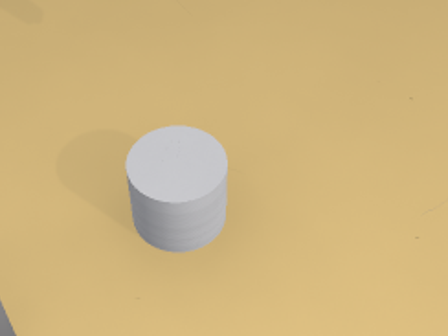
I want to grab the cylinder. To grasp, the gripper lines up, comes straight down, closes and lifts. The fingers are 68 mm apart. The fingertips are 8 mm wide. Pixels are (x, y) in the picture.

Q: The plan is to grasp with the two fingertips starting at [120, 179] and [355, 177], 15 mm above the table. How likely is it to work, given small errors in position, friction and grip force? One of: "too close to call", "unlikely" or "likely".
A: likely
